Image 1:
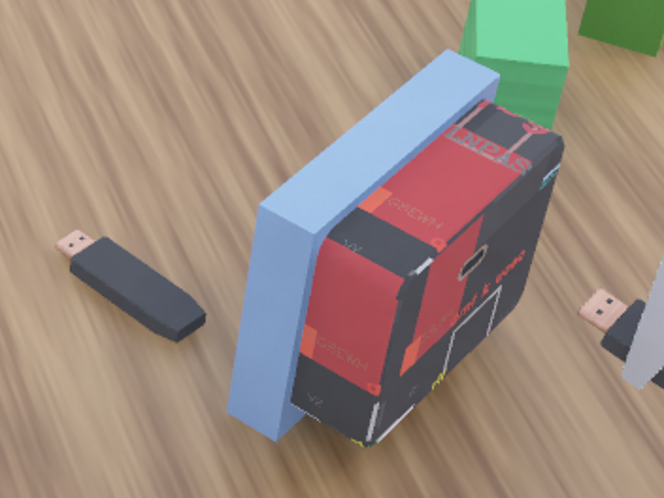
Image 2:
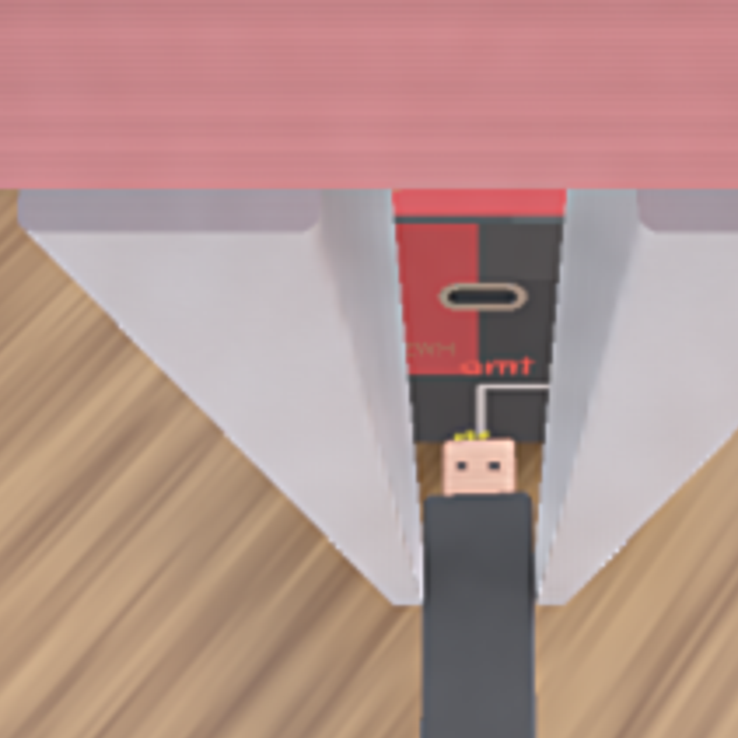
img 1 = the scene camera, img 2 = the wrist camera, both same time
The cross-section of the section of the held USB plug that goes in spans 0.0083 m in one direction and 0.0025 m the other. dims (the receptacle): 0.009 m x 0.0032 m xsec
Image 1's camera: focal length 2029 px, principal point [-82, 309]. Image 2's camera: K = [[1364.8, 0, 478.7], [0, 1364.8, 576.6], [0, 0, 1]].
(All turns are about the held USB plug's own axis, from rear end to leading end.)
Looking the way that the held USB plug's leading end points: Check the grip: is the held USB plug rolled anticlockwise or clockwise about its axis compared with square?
Anticlockwise
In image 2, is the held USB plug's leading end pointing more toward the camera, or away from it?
Away
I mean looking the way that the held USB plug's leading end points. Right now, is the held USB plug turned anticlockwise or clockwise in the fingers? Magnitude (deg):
Anticlockwise, 6°
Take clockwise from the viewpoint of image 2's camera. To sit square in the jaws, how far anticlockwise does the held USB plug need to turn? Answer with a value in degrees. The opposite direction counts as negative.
-6
